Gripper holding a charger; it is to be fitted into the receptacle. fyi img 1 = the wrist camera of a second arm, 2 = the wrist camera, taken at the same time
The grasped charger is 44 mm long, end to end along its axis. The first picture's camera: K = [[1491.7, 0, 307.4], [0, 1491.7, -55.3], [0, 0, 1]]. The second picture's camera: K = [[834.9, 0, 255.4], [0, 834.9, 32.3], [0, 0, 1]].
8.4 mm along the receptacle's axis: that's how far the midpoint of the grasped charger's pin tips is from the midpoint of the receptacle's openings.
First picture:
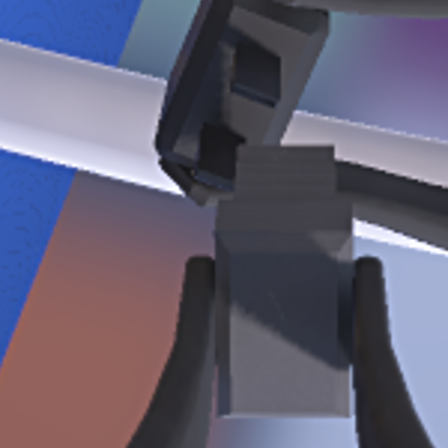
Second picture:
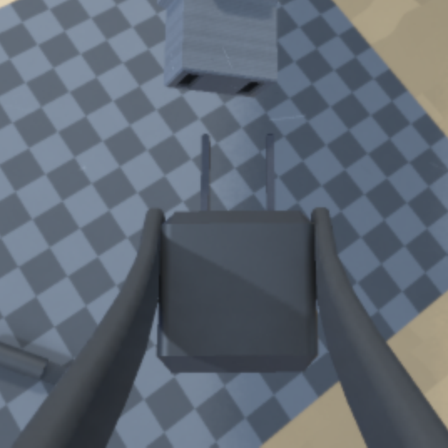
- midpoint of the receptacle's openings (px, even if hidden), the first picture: [286, 216]
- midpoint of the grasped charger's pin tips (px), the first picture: [235, 140]
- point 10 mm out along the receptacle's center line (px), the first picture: [286, 180]
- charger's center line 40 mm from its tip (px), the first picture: [246, 32]
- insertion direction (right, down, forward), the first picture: [0.01, 0.28, -0.96]
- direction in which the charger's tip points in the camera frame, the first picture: [0.01, 0.28, -0.96]
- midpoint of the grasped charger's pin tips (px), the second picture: [237, 137]
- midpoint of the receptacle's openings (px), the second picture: [220, 84]
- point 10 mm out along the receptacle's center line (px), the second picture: [219, 134]
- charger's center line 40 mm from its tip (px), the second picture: [237, 351]
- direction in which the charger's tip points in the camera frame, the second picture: [-0.01, -0.93, 0.37]
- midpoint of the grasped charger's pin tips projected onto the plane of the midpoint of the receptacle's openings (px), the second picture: [237, 97]
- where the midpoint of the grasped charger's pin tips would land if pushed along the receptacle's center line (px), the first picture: [232, 168]
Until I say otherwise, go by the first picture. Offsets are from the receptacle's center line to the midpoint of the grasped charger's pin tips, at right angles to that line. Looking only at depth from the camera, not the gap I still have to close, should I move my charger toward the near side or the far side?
Toward the far side.
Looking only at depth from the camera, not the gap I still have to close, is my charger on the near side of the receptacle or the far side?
It's on the near side.
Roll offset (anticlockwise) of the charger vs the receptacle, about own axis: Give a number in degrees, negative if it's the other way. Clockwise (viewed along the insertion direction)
22
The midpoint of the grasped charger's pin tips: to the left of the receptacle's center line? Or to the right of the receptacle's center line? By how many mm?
left, 6.8 mm
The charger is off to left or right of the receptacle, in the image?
Left
